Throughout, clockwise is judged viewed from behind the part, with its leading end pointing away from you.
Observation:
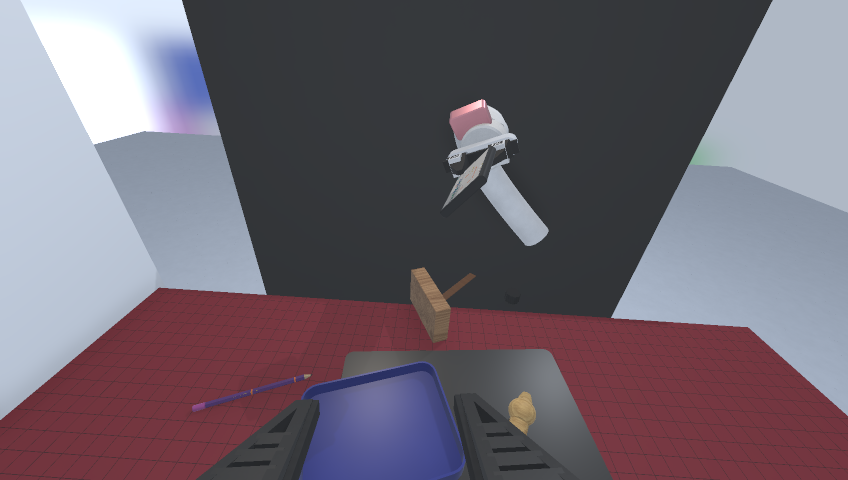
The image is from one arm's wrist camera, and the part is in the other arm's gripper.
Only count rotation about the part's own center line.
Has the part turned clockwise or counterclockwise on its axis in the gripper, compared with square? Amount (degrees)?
clockwise, 28°

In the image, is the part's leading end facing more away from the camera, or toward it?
toward
